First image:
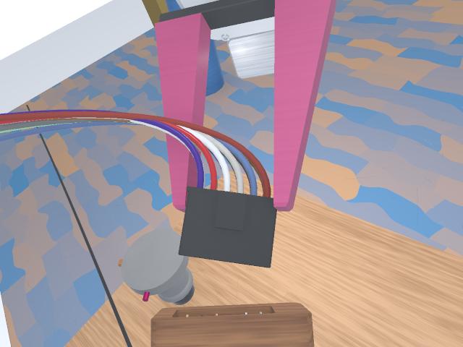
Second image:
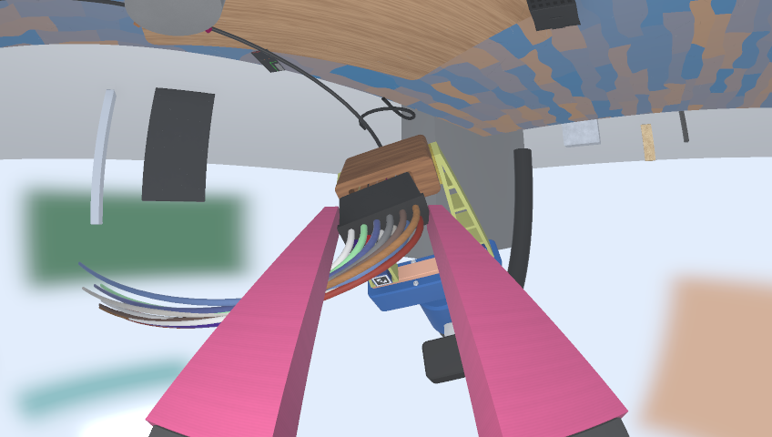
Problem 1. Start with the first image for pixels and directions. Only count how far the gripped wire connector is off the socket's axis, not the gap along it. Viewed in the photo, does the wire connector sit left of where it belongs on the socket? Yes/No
No

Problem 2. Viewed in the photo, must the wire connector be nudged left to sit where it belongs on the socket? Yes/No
Yes

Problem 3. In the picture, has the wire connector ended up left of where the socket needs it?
No

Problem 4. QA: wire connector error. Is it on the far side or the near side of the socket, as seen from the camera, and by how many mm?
Far side, 7.7 mm

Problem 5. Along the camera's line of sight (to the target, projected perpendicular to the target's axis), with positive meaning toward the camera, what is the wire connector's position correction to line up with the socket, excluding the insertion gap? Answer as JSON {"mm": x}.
{"mm": 7.7}

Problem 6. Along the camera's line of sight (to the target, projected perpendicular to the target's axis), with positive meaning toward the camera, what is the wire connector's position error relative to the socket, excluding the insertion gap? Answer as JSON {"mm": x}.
{"mm": -7.7}

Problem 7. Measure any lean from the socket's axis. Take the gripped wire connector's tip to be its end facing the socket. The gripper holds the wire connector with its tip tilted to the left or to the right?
The tip is tilted to the left.

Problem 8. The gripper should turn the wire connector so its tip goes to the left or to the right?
So the tip goes to the right.

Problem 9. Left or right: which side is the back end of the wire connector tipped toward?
Right
